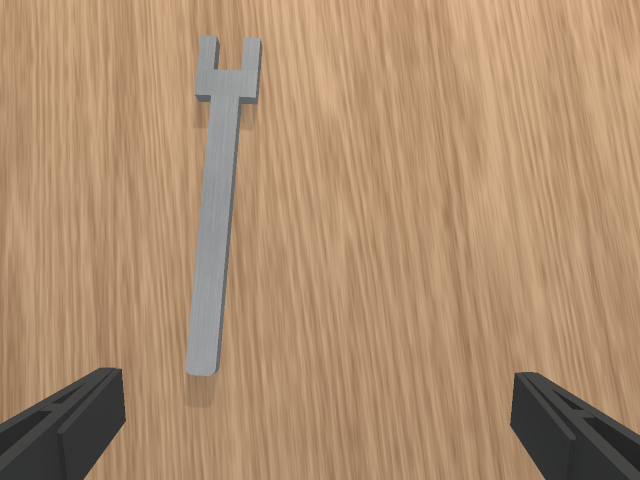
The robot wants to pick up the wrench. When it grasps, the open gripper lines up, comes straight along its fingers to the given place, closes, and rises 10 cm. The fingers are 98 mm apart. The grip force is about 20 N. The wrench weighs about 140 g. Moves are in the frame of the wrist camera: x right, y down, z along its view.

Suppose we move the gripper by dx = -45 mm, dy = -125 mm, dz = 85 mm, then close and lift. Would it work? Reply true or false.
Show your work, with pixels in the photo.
Open fingertips: [100, 39] and [328, 40]
Their height above the table: 31 mm
Way in: clear.
Between the pads: nothing. They close 22 mm short of it.
Answer: false

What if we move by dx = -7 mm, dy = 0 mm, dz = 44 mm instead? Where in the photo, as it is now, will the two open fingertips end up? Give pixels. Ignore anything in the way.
[156, 354] and [442, 357]

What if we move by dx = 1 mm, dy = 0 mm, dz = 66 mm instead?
[194, 340] and [447, 343]

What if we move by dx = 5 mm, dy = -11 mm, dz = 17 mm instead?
[166, 337] and [506, 340]
